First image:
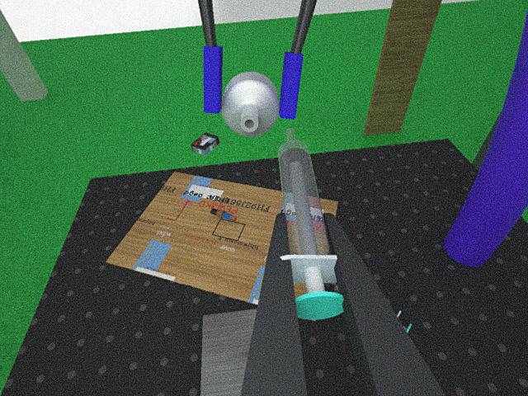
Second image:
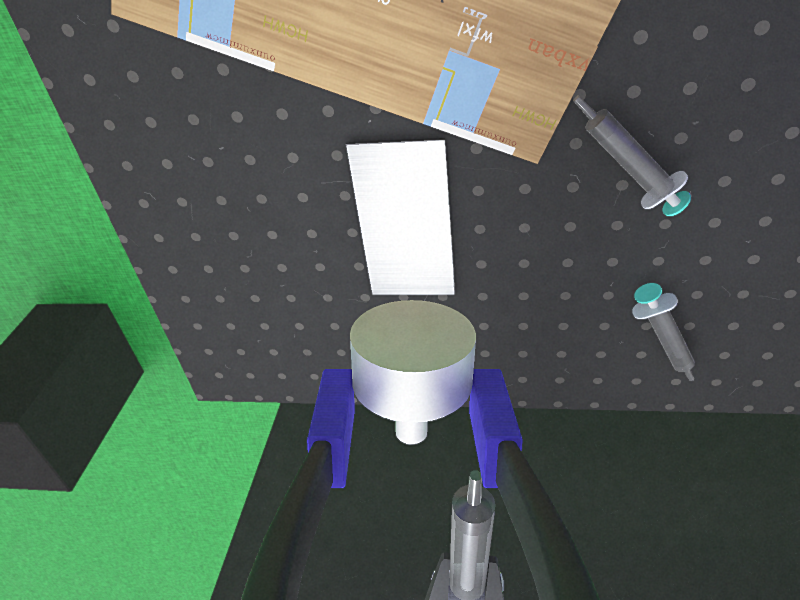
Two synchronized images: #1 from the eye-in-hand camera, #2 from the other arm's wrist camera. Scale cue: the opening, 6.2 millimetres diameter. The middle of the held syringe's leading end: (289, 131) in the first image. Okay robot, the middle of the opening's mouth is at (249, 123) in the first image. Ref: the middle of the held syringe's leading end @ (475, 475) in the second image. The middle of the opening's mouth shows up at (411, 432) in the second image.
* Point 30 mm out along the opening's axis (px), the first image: (248, 145)
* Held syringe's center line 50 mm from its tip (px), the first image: (299, 190)
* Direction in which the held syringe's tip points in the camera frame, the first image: [-0.03, -0.73, 0.68]
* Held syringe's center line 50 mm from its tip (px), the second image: (470, 539)
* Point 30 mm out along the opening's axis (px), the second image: (410, 488)
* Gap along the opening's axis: 17.5 mm
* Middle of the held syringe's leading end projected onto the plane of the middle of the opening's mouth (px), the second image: (479, 442)
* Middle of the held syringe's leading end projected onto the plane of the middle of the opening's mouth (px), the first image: (287, 119)
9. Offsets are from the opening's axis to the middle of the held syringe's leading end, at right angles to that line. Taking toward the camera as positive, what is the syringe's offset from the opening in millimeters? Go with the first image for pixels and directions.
1.1 mm
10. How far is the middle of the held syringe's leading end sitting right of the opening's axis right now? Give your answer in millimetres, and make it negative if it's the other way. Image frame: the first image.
25.2
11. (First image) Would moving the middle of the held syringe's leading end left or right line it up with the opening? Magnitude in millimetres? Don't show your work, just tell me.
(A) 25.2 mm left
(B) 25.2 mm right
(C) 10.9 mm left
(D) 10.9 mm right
A
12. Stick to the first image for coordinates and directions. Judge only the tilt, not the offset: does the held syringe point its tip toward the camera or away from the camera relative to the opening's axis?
Toward
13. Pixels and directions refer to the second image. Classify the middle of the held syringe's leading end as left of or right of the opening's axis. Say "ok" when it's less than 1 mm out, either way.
Right
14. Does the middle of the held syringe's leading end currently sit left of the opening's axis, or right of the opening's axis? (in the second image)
Right
